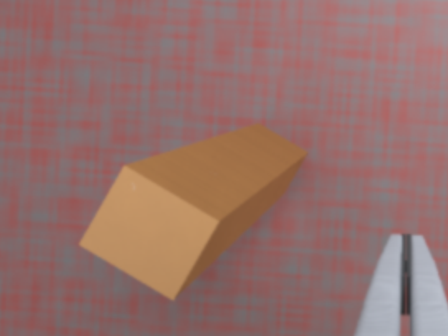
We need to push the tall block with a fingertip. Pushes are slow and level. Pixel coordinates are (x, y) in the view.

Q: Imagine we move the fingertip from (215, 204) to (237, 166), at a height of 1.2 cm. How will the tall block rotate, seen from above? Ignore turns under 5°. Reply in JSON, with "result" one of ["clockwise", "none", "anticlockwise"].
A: {"result": "clockwise"}
